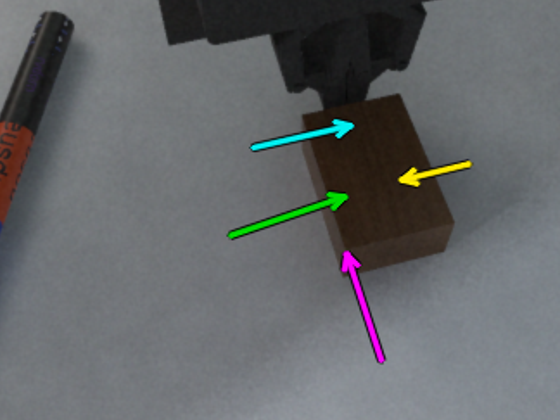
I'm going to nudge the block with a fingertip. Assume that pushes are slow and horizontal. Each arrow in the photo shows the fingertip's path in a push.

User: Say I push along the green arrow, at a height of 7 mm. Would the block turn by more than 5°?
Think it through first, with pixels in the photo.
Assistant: The push goes from (231, 235) to (344, 196).
In the photo, it goes mostly right.
The center of mass is at (372, 182). Projected to the push's height, it's at (370, 189).
The push's line passes through the center of mass.
Pushing right, through the center of mass, slides it with almost no turn.
Answer: No.
